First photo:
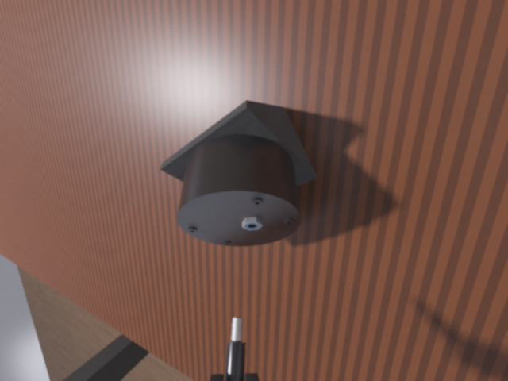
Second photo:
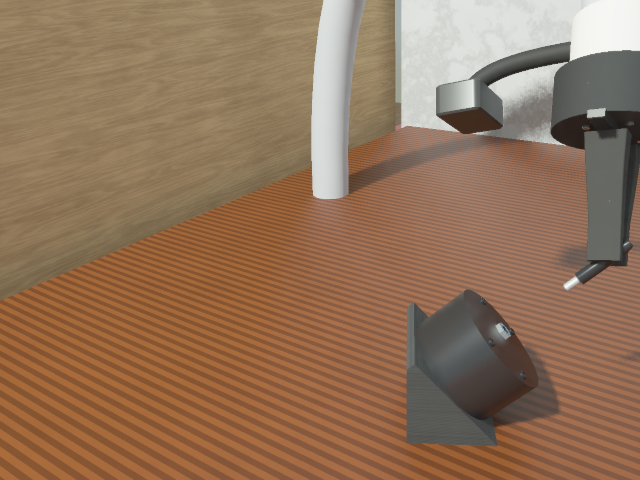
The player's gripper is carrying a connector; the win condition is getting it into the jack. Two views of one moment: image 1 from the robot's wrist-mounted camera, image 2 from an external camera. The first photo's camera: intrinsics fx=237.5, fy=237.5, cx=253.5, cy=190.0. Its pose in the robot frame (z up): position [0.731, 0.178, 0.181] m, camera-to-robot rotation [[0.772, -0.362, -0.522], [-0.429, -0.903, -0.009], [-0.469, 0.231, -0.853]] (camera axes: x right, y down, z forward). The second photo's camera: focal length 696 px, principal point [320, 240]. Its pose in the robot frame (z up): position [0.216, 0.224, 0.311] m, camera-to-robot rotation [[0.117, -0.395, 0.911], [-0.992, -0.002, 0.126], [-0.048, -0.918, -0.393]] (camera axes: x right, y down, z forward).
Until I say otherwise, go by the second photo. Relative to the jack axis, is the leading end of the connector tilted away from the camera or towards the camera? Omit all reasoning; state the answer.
away
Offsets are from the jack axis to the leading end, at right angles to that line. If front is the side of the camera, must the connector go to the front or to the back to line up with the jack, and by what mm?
To the back, 8 mm.
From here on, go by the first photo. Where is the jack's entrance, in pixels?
[252, 226]
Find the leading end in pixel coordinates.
[238, 317]
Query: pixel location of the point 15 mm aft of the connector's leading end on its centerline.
[236, 352]
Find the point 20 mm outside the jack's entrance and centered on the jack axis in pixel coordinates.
[252, 257]
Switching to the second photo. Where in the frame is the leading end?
[565, 288]
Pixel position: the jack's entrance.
[505, 329]
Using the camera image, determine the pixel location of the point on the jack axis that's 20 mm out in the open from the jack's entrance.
[528, 313]
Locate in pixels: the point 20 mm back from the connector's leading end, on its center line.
[590, 270]
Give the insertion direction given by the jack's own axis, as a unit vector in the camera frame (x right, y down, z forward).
[-0.71, 0.60, 0.35]
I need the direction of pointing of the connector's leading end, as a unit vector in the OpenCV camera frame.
[-0.69, 0.61, 0.38]
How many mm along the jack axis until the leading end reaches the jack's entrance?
50 mm
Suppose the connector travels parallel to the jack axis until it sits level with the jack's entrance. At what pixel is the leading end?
[503, 331]
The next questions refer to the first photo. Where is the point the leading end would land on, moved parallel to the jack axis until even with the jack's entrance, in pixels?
[240, 227]
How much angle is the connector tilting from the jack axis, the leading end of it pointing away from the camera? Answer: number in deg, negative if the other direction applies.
0
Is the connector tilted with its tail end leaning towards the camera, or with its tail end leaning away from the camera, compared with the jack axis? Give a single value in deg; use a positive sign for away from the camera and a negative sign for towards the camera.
0
